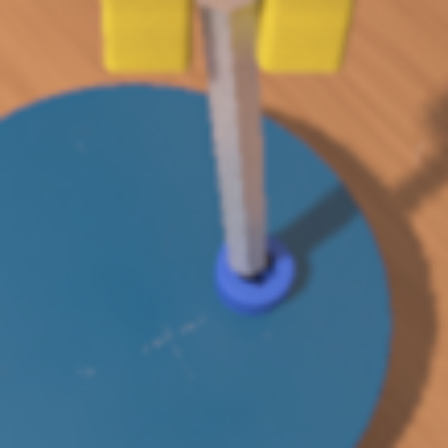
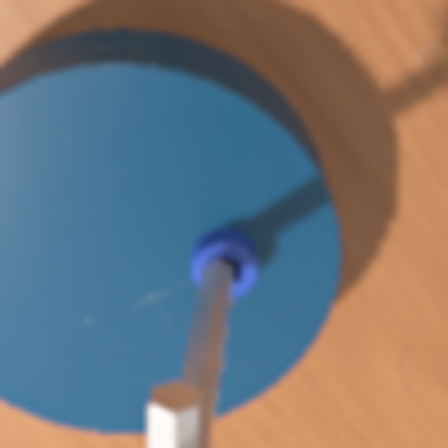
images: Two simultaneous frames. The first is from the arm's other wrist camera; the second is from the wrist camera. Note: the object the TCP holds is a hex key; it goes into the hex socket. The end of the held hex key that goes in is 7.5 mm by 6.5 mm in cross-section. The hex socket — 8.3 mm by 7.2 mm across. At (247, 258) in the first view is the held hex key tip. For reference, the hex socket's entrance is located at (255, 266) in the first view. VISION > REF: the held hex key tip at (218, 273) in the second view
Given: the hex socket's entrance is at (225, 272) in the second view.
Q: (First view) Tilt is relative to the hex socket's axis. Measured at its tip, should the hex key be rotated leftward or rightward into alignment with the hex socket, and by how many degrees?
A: Leftward, 7°

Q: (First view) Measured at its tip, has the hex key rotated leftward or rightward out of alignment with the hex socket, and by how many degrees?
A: Rightward, 7°

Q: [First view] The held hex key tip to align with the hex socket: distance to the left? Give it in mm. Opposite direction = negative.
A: -1.8

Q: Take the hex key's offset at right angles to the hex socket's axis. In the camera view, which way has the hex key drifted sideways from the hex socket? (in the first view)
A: To the left
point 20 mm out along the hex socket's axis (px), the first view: (268, 217)
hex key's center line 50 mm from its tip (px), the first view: (235, 103)
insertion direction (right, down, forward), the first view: [0.01, 0.52, 0.85]
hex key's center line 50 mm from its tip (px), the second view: (193, 422)
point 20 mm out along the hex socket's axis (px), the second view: (229, 325)
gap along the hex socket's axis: 1.8 mm
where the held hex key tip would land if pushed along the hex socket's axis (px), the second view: (217, 269)
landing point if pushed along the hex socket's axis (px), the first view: (246, 262)

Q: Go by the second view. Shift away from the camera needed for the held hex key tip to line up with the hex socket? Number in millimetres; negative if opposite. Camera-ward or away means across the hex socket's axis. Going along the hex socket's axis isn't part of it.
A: 1.0
